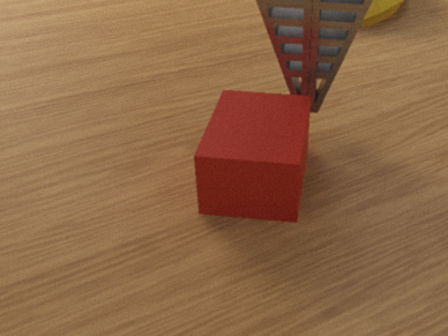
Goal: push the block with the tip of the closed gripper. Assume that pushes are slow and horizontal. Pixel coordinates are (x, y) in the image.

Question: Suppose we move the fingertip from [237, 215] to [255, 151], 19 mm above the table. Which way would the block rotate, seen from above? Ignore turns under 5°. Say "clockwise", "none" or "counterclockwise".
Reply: none
